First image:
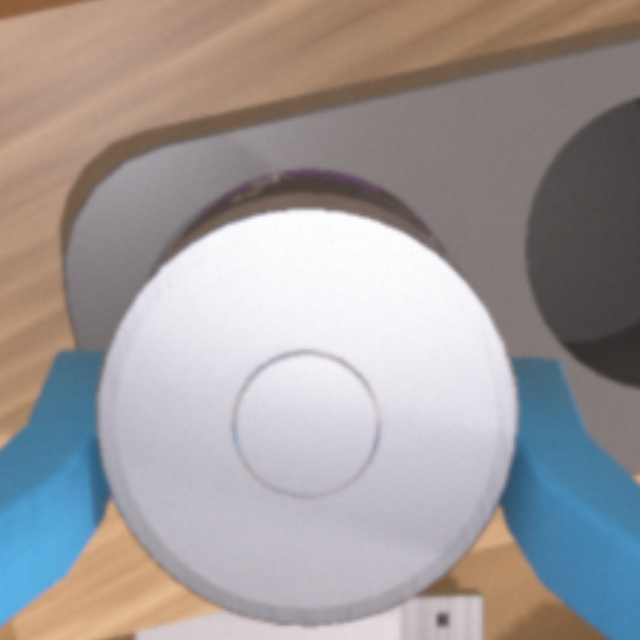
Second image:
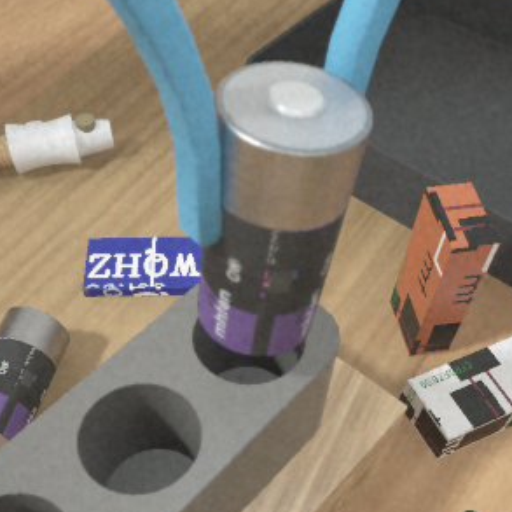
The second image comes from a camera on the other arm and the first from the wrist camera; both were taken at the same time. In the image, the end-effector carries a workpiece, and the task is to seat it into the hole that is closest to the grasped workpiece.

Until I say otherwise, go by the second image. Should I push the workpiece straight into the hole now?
No. Tilt the workpiece's back end 5.8° to the left and 4.5° nearer to the camera, pivoting on its tip. Shift the workpiece 1.3 mm to the left and 2.1 mm further from the camera. Then slide it straight in.
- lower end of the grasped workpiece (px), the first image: (308, 322)
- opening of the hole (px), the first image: (288, 332)
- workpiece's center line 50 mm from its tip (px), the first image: (306, 422)
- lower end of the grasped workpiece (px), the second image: (255, 311)
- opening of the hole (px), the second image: (249, 336)
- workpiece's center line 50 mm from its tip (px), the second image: (294, 103)
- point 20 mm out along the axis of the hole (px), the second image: (250, 282)
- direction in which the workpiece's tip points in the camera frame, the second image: [-0.11, 0.56, 0.82]
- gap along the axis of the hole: 12.5 mm
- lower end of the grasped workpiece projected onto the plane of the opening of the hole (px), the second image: (254, 343)
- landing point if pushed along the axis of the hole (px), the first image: (290, 305)
